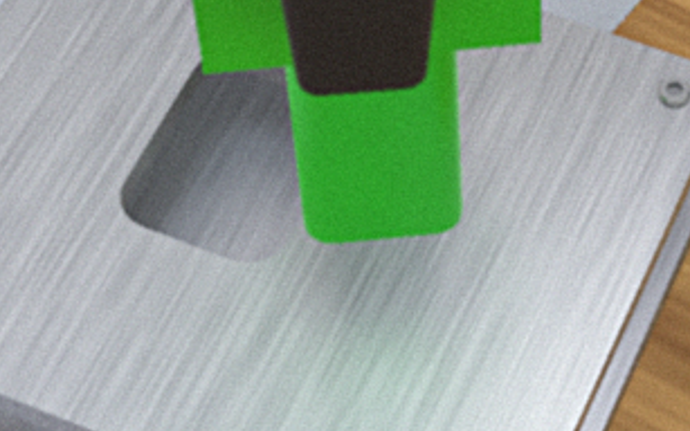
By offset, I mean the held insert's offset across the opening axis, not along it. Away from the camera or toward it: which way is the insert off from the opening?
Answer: toward
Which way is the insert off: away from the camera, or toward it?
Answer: toward
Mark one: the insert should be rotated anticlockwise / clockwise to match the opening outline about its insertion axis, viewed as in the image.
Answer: clockwise
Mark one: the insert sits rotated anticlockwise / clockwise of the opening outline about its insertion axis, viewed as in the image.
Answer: anticlockwise
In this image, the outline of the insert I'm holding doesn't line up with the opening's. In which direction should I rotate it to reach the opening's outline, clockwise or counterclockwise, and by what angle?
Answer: Clockwise, 29°.
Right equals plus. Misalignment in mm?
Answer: 15.5 mm
